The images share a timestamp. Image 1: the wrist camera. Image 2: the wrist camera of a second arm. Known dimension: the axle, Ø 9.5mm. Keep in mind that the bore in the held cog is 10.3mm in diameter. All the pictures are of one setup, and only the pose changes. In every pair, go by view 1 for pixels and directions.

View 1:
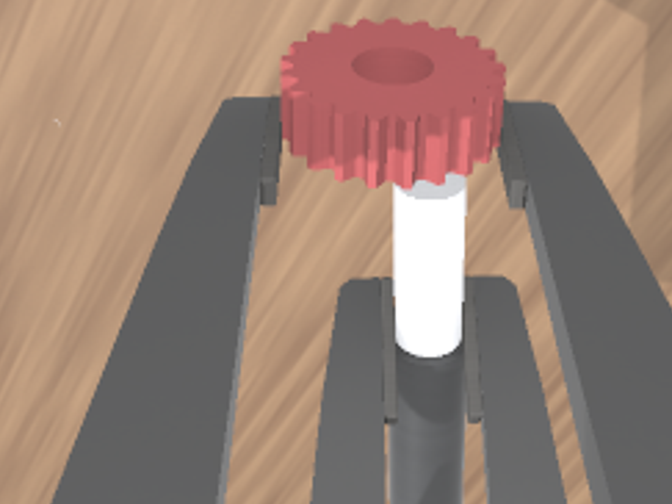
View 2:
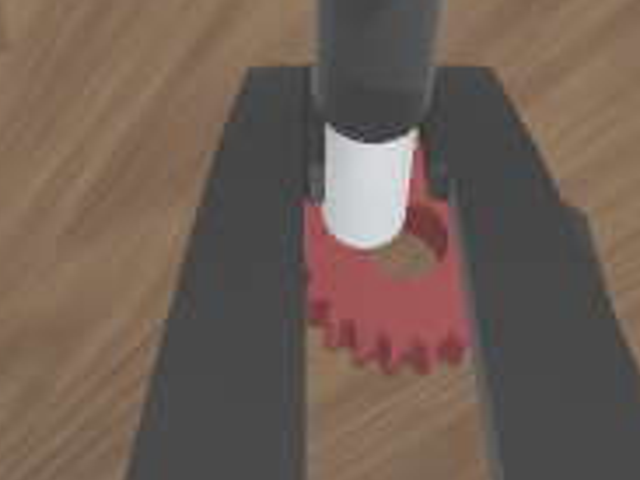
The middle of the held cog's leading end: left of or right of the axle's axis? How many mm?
5.2 mm left
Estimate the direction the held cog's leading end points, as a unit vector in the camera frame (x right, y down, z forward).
[-0.02, 0.87, 0.49]

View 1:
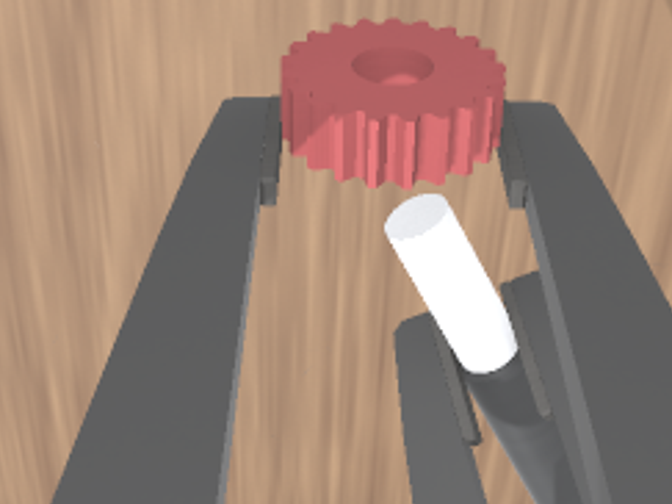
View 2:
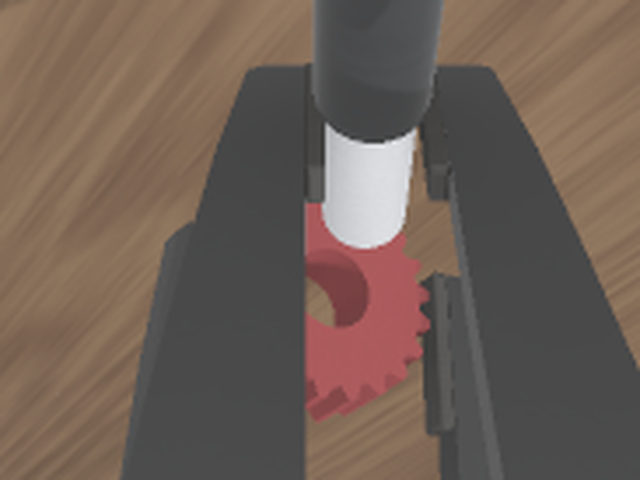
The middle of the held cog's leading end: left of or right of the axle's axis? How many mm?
2.7 mm right
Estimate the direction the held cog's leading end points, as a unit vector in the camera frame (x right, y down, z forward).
[-0.02, 0.87, 0.49]
